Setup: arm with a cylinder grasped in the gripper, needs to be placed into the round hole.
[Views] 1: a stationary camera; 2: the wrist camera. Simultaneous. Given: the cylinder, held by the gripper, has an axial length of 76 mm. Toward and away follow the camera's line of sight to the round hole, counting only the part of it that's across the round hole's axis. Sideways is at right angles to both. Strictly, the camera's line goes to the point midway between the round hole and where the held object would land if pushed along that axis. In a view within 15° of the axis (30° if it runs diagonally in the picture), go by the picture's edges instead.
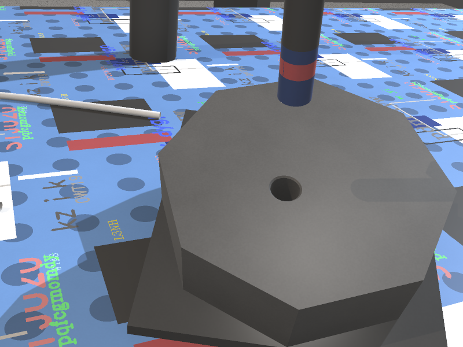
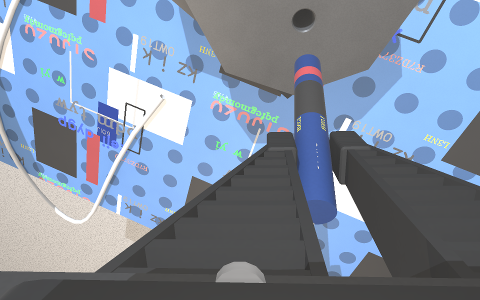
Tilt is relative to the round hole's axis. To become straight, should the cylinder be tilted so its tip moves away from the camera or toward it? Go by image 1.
It should be tilted so its tip moves away from the camera.
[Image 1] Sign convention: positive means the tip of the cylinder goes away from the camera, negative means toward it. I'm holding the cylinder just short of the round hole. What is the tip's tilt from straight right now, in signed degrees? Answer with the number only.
-4.1
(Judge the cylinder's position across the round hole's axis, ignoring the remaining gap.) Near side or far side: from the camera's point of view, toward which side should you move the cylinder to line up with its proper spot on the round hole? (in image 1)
Near side
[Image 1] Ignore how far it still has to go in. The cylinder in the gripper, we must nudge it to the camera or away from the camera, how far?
To the camera, 2.0 mm.
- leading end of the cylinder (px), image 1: (294, 96)
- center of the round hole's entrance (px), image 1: (285, 188)
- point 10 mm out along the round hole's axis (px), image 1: (288, 171)
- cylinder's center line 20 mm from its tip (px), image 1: (300, 41)
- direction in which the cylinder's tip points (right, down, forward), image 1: [0.00, 0.71, 0.71]
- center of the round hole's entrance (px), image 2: (303, 20)
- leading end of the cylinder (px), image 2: (307, 66)
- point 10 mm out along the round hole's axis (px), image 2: (306, 29)
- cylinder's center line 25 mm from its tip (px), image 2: (309, 100)
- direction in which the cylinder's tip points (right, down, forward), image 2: [0.11, -0.70, 0.71]
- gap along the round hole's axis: 0.0443 m
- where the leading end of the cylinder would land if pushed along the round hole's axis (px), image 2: (297, 21)
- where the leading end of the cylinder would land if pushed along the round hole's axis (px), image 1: (278, 182)
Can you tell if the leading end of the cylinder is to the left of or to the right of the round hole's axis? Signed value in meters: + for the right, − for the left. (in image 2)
-0.0035
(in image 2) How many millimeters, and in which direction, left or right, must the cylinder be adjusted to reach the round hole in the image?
3.5 mm, right
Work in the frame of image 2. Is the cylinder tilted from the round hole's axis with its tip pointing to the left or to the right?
right
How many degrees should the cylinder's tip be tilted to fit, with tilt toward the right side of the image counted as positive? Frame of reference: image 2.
-4.8°
